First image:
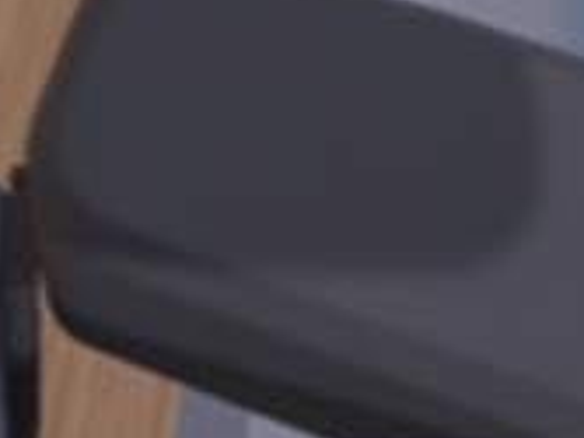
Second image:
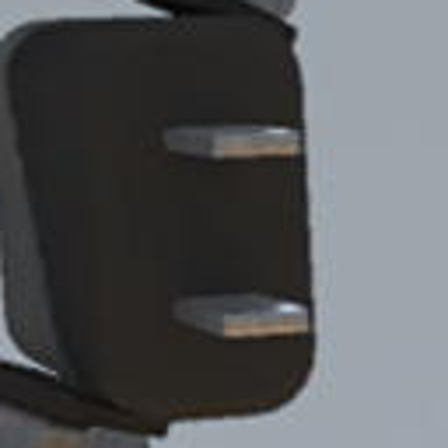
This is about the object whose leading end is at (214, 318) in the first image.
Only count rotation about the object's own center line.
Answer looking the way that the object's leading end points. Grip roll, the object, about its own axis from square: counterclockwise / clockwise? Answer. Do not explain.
Clockwise
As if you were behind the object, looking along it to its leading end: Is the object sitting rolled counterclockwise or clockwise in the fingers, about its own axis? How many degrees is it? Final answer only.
21° clockwise
